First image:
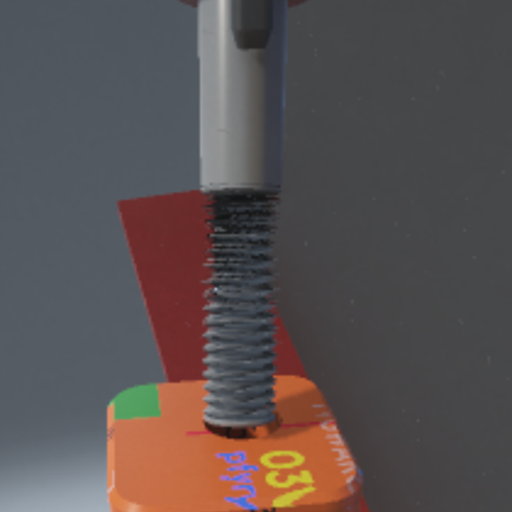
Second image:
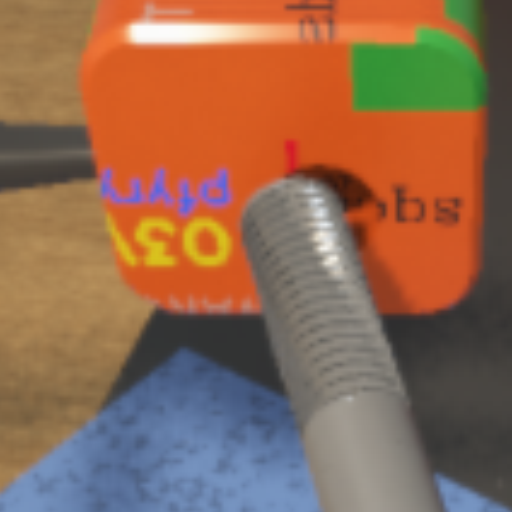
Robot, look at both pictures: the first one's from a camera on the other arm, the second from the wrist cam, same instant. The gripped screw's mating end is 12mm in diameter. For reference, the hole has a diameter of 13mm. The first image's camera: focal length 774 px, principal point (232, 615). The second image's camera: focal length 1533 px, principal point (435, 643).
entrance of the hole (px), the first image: (242, 420)
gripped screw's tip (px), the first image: (239, 420)
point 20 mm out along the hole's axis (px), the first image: (241, 297)
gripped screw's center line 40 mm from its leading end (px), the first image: (242, 128)
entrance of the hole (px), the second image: (323, 213)
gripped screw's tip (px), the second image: (289, 217)
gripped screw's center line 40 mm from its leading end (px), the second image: (376, 488)
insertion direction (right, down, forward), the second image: [0.00, -0.81, 0.59]
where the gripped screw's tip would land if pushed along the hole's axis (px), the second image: (290, 206)
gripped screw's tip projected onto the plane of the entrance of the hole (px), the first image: (240, 431)
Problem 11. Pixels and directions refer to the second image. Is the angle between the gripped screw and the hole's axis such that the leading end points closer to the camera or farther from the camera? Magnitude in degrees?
closer, 1°
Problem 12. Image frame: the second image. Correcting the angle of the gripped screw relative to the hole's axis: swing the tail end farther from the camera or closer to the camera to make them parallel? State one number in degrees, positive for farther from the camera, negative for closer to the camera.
-1
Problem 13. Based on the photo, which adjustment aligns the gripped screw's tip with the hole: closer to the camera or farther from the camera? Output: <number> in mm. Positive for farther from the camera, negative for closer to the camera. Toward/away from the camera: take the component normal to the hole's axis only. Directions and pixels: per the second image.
0.5
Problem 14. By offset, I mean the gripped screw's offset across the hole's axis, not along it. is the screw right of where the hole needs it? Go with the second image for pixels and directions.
no
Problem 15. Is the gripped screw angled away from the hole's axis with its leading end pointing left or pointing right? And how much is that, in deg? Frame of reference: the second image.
left, 16°
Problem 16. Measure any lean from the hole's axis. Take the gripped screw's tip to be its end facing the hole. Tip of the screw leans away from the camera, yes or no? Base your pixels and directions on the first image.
No
